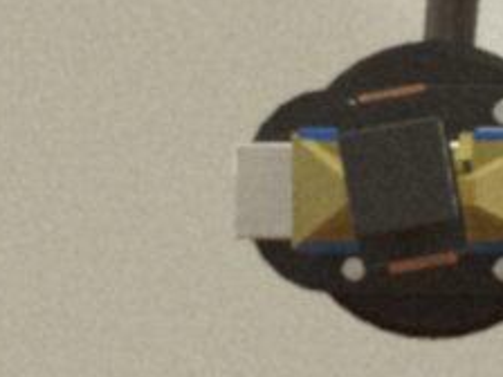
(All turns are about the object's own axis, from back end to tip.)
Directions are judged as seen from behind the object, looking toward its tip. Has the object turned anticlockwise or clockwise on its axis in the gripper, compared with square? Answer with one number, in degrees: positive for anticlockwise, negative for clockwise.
-10
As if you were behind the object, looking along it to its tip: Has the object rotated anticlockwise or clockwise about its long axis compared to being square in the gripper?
clockwise
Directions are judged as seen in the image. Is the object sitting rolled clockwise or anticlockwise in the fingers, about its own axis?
anticlockwise
